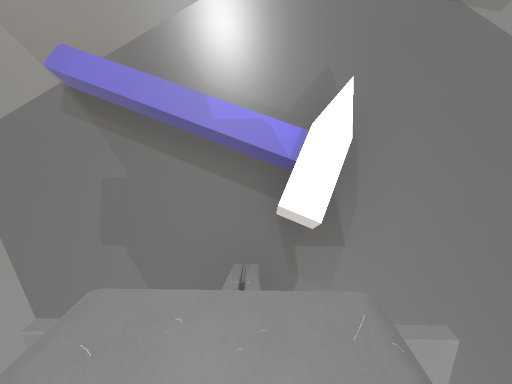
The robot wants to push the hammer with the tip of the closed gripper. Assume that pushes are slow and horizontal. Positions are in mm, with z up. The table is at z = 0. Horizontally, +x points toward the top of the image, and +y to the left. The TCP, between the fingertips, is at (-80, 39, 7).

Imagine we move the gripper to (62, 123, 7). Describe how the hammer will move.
It slides, and turns clockwise by about 15° (seen from above).

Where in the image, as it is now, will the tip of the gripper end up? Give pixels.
(126, 50)

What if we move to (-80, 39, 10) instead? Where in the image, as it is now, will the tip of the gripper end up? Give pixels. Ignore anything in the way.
(246, 270)
